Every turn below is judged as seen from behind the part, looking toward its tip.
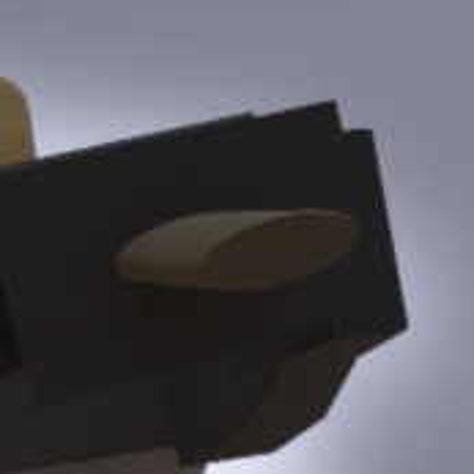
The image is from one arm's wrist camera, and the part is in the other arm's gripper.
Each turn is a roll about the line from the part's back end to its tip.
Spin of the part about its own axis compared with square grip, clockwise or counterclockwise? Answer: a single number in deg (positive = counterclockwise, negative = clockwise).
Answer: -9.0

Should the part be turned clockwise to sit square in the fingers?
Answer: no
